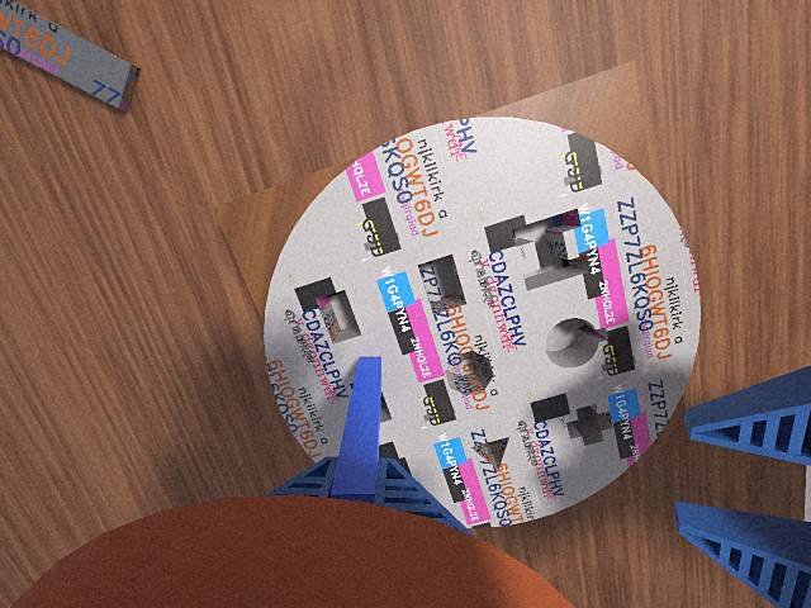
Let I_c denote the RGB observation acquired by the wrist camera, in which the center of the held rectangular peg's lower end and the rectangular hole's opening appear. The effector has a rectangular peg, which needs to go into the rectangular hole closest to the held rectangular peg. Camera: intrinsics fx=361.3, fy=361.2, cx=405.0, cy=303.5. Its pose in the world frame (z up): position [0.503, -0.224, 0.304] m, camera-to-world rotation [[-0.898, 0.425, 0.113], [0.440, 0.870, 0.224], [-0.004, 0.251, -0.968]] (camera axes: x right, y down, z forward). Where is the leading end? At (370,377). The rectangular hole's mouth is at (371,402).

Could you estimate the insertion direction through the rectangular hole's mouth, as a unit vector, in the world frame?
[0.00, 0.00, -1.00]

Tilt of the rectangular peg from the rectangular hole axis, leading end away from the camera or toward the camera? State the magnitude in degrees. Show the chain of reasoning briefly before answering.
Leading end at (370,377)
50 mm back along its center line: (362,443)
If it were straight, that would be at (355,447)
The difference has a component of 4.5 px toward the camera
At about 2.7 px/mm, that's 4.5 / 2.7 = 1.7 mm
Its tail end leans asin(1.7 / 50) = 2° that way, so its leading end points away from the camera
=> away, 2°

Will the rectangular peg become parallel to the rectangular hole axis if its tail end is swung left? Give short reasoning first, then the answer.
Leading end at (370,377)
50 mm back along its center line: (362,443)
If it were straight, that would be at (355,447)
The difference has a component of 6.9 px right
At about 3.12 px/mm, that's 6.9 / 3.12 = 2.2 mm
Its tail end leans asin(2.2 / 50) = 3° that way, so its leading end points left
=> yes

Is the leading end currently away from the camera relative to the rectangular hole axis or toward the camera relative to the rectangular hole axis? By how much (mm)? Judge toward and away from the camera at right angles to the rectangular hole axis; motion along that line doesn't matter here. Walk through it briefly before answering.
Leading end at (370,377), rectangular hole at (371,402)
Gap along the axis ≈ 0.7 mm
Pushed straight in, it lands at (370,377)
Its miss has a component of 24.4 px toward the camera
Scale that way ≈ 1.96 px/mm
Offset = 24.4 / 1.96 = 12.4 mm
=> toward, 12.4 mm

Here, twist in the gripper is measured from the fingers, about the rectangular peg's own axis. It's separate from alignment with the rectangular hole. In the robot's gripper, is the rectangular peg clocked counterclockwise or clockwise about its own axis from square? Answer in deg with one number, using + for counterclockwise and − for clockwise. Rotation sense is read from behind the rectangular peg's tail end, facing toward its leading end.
0

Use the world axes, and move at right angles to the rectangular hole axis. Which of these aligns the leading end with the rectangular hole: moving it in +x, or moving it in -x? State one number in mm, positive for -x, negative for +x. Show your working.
Move right ≈ 2.6 mm, along [-0.79, 0.61, 0.00]
Move away from the camera ≈ 12.4 mm, along [0.61, 0.79, 0.00]
x: 2.6 × -0.79 + 12.4 × 0.61 = 5.5 mm
=> -5.5

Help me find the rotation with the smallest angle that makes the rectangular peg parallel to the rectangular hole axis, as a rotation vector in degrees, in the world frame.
[0, 3, 0]

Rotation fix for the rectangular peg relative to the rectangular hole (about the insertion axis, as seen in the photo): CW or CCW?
CCW

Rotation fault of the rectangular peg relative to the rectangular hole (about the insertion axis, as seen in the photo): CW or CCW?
CW
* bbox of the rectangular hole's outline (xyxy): [349, 376, 392, 426]
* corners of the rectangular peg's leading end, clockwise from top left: (359,356), (381,356), (381,398), (359,398)
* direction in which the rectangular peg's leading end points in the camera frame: [-0.05, -0.23, 0.97]
